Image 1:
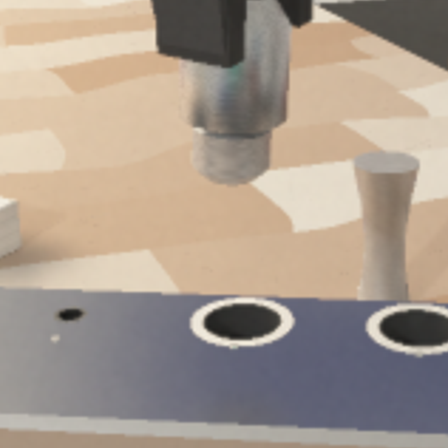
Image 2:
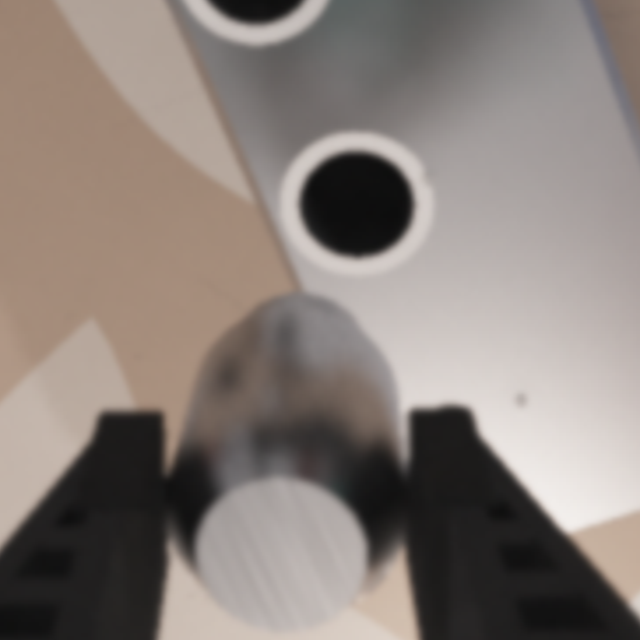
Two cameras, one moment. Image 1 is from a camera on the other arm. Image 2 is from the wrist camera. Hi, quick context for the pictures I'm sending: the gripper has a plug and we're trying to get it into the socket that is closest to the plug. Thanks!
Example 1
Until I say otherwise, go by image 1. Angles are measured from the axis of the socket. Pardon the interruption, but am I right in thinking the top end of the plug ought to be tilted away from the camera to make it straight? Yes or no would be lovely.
Yes

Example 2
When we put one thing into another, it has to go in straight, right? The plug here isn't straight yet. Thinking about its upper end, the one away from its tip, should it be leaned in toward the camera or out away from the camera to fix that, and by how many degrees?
Out away from the camera, 2 degrees.

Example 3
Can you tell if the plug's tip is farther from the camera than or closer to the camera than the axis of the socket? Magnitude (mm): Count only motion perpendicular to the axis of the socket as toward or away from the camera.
Farther, 8.8 mm

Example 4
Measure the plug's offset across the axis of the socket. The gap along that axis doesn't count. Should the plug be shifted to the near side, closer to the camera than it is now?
Yes

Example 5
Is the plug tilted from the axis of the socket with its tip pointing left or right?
Left
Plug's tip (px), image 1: x=230, y=174
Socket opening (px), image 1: x=242, y=321
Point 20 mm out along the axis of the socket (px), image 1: x=240, y=238
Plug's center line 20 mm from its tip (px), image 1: x=233, y=88
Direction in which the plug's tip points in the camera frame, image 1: [-0.05, 0.94, 0.34]
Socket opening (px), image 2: x=356, y=204
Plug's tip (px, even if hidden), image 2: x=301, y=349
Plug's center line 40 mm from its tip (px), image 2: x=281, y=548
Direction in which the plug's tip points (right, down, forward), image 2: [0.05, -0.17, 0.98]
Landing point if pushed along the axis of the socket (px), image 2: x=311, y=241
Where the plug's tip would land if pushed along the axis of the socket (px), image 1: x=234, y=303
